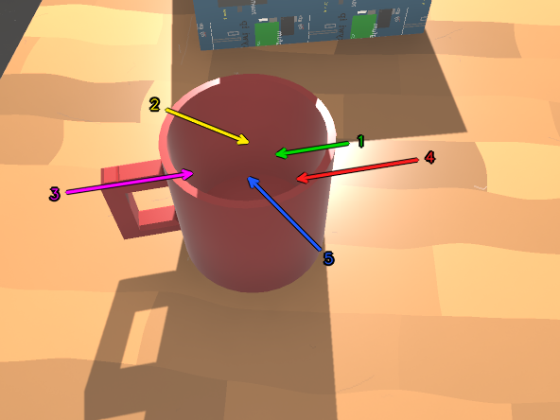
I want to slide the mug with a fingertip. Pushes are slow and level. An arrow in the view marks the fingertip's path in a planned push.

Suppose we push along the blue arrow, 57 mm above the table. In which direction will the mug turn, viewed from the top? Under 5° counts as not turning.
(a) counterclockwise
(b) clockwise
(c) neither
c
